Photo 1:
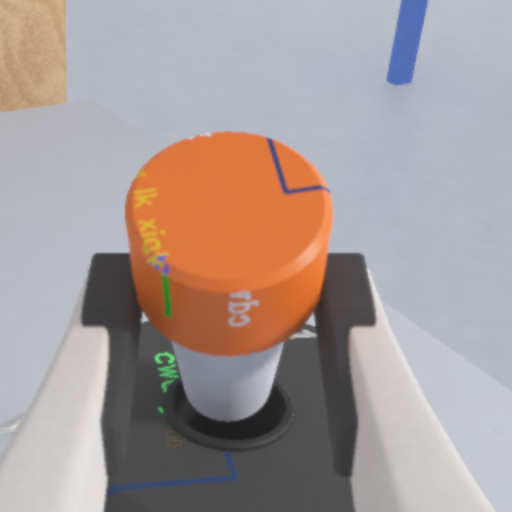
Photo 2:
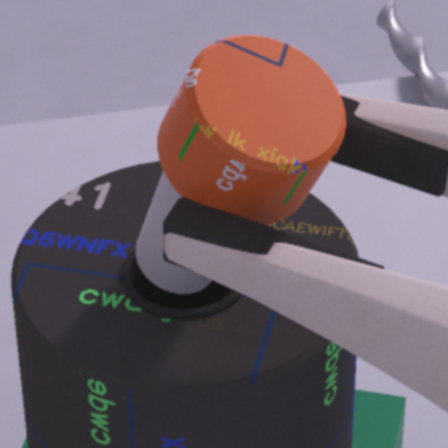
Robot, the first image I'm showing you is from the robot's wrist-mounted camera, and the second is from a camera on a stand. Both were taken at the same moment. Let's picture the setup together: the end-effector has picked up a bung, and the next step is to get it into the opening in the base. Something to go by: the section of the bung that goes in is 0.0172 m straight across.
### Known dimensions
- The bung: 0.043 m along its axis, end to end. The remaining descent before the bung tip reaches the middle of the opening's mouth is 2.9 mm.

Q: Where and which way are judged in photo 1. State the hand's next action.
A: Tilt the bung's top 3° to the right and 24° away from the viewer, pivoting on its tip. Shift the bung 0.6 mm to the right and 1.2 mm toward the viewer. Then slide it straight in.
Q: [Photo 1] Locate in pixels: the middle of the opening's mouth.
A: (229, 402)
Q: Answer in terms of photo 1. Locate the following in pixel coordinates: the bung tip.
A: (227, 382)
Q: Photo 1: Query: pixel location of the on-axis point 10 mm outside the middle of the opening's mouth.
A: (235, 349)
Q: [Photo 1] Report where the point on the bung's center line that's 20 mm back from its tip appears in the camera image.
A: (228, 311)
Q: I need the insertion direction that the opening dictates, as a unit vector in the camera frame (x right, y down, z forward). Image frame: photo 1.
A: [-0.09, 0.83, 0.55]
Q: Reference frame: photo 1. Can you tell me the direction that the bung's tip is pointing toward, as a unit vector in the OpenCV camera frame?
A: [0.00, 0.54, 0.84]
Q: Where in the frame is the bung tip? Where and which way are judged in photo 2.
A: (176, 257)
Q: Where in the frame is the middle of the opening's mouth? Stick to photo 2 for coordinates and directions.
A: (184, 271)
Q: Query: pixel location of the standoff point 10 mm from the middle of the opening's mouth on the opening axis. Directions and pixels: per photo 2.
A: (183, 223)
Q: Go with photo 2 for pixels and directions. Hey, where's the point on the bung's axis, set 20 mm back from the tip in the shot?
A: (216, 188)
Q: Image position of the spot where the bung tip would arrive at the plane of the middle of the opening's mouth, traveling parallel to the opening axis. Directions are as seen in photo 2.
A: (176, 271)
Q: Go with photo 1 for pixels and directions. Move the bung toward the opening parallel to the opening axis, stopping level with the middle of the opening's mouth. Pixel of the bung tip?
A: (225, 396)
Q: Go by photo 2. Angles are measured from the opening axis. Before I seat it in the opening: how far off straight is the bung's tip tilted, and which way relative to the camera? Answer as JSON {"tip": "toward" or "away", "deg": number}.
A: {"tip": "away", "deg": 15}
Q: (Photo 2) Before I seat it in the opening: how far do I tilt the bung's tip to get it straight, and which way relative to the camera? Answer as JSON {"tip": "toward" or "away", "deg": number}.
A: {"tip": "toward", "deg": 15}
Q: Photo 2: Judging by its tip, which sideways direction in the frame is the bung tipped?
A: Left
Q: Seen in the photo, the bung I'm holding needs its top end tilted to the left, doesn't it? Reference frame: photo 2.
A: Yes
